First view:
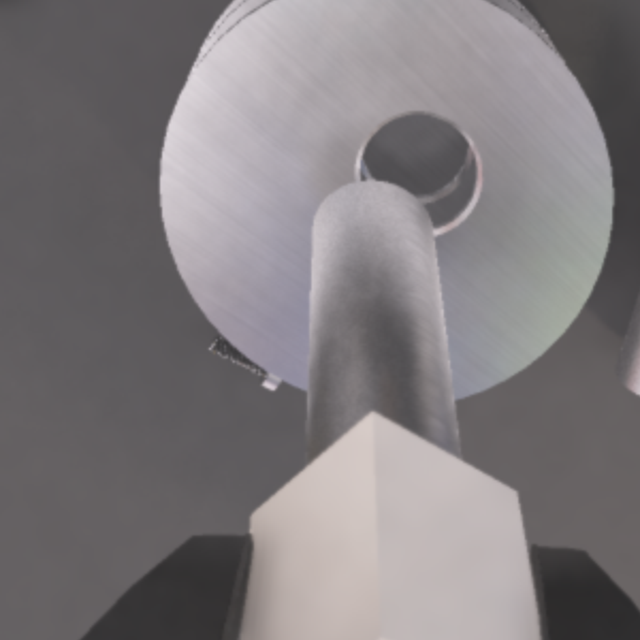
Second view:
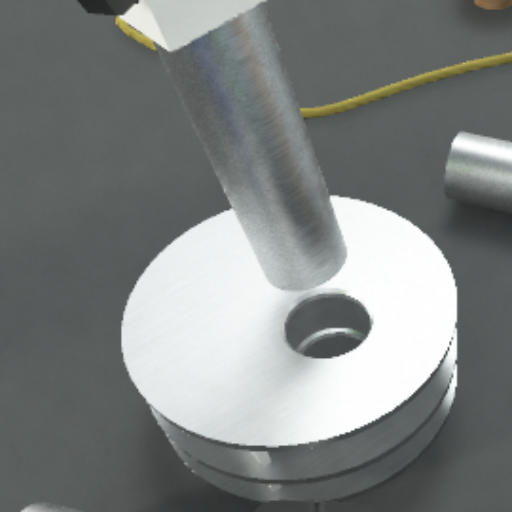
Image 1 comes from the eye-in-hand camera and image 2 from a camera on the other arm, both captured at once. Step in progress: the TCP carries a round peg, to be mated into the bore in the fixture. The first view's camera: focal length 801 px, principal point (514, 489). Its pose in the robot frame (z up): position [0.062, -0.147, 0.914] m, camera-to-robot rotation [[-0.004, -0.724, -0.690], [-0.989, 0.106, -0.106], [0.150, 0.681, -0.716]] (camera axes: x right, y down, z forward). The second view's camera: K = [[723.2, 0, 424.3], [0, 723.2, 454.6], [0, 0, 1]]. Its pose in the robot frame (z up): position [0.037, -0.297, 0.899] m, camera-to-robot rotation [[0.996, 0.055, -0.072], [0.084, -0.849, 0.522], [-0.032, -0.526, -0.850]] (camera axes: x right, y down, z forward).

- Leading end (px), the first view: (374, 235)
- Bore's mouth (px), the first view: (419, 177)
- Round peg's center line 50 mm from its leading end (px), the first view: (381, 402)
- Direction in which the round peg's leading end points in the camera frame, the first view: [-0.13, -0.78, 0.61]
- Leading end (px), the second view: (305, 260)
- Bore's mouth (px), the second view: (326, 322)
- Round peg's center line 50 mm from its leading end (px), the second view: (239, 98)
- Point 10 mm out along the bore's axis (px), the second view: (321, 298)
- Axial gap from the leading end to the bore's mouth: 13.9 mm
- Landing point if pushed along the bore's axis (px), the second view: (313, 294)
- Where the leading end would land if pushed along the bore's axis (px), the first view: (372, 207)

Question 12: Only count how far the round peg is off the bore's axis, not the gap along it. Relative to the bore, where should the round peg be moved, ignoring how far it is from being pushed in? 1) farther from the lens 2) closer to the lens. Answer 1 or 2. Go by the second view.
2

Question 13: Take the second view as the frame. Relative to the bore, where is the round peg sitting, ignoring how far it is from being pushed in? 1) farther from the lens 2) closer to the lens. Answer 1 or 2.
1

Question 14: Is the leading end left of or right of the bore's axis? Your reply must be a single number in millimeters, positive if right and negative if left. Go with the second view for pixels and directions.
-2.2

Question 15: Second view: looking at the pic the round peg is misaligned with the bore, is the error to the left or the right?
to the left

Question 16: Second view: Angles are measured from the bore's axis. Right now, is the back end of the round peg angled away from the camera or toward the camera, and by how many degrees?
Away from the camera, 3 degrees

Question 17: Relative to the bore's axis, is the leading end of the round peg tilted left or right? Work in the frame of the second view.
Right

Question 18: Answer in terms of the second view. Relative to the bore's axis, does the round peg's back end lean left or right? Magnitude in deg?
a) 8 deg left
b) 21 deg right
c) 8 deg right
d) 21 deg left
a
